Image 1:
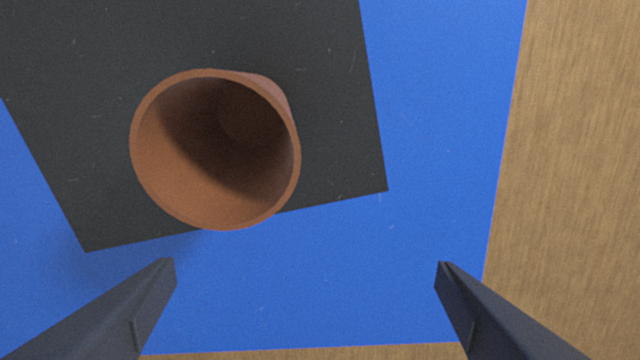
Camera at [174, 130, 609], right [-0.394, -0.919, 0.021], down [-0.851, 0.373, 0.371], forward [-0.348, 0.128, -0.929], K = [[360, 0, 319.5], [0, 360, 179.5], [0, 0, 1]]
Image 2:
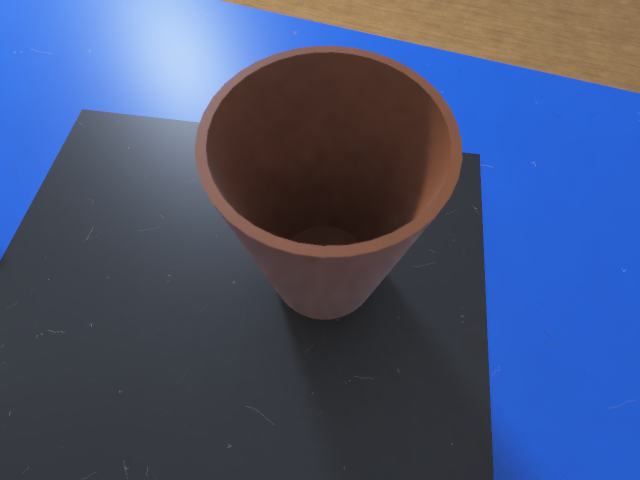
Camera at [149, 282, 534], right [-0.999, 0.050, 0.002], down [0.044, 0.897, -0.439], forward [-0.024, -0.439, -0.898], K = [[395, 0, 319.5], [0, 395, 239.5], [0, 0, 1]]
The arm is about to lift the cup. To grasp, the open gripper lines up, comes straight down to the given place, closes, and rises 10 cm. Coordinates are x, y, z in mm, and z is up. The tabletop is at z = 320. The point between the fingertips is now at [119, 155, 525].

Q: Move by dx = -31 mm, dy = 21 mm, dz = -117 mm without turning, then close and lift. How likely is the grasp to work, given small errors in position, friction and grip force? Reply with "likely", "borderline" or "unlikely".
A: unlikely

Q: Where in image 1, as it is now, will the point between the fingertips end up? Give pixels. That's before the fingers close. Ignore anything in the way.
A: [299, 206]

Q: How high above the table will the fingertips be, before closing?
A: 88 mm
